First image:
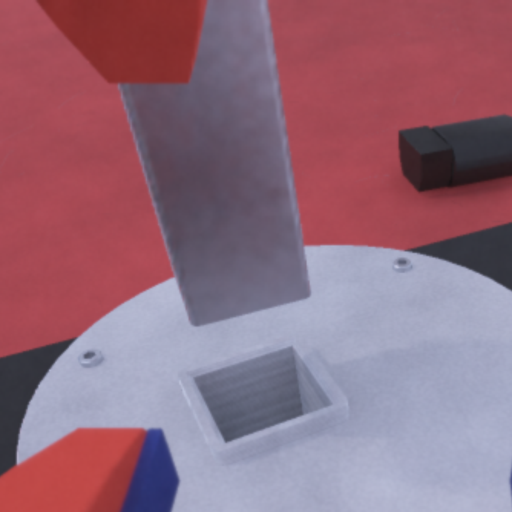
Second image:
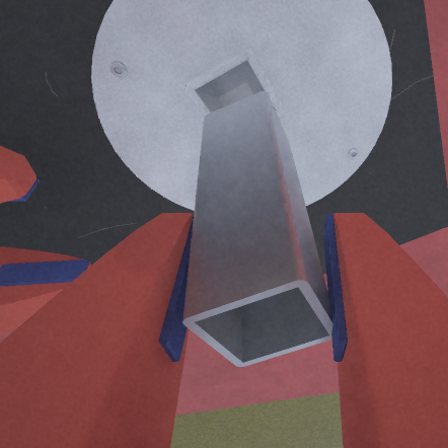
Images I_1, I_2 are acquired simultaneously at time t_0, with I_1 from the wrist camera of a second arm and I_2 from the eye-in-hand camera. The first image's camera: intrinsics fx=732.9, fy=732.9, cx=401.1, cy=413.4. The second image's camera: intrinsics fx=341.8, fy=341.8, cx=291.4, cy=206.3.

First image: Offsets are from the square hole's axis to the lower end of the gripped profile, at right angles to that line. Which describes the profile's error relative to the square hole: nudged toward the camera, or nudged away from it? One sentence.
It's nudged away from the camera.
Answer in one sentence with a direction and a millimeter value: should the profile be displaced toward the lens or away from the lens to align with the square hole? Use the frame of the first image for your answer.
It should be displaced 2.7 mm toward the lens.
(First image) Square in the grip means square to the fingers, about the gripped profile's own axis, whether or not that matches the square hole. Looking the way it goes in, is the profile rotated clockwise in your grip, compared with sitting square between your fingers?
No
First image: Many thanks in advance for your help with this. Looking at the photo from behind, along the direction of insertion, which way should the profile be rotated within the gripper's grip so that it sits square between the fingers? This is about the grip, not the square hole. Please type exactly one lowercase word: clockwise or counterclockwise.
clockwise
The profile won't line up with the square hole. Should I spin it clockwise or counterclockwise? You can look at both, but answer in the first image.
Spin it 5° counterclockwise.
